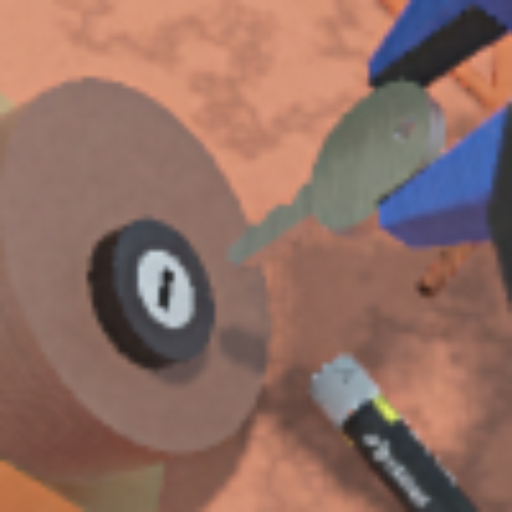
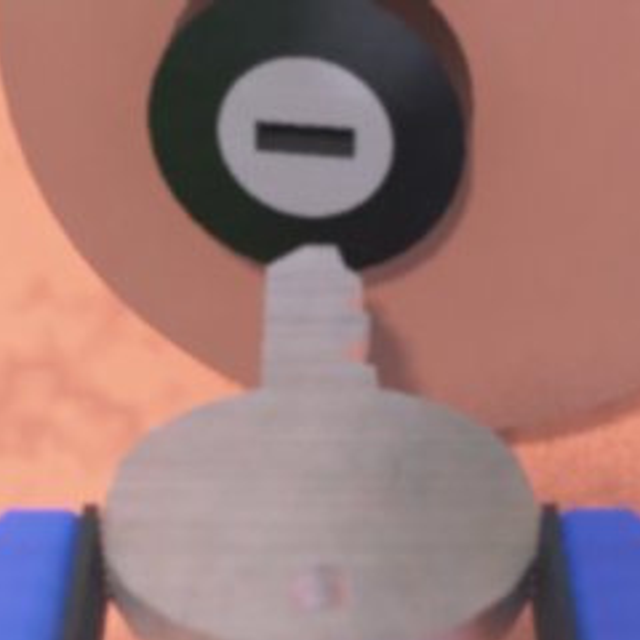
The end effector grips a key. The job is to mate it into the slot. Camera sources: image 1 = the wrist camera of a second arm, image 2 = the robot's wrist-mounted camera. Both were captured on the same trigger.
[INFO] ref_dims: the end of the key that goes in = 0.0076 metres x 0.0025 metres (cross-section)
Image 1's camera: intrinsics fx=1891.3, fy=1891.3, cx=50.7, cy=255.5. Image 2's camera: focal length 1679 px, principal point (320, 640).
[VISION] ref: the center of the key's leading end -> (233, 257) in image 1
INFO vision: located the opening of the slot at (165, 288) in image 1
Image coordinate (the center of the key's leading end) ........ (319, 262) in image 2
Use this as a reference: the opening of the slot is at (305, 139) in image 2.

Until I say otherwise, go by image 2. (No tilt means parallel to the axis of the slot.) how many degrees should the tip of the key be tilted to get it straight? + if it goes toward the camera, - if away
+8°
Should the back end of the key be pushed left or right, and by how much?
Left, 7°
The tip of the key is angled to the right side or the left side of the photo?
It is angled to the left side.
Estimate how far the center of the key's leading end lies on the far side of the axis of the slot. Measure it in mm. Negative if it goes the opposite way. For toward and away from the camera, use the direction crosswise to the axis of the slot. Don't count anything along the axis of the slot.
1.4
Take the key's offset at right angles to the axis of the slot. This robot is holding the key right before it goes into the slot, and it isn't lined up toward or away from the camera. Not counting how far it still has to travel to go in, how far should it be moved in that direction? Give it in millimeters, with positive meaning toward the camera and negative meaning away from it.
+1.4 mm
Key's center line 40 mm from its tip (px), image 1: (414, 132)
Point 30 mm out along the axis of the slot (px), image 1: (304, 233)
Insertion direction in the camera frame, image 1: [-0.70, 0.30, 0.65]
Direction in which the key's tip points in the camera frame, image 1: [-0.64, 0.48, 0.61]
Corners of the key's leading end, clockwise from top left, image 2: (304, 246), (335, 246), (335, 277), (304, 277)
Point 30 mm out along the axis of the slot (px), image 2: (231, 381)
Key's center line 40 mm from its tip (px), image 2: (319, 615)
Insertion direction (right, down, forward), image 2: [0.16, -0.73, 0.67]
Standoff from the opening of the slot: 12.6 mm
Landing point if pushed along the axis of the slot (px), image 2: (345, 169)
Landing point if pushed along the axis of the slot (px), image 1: (176, 280)
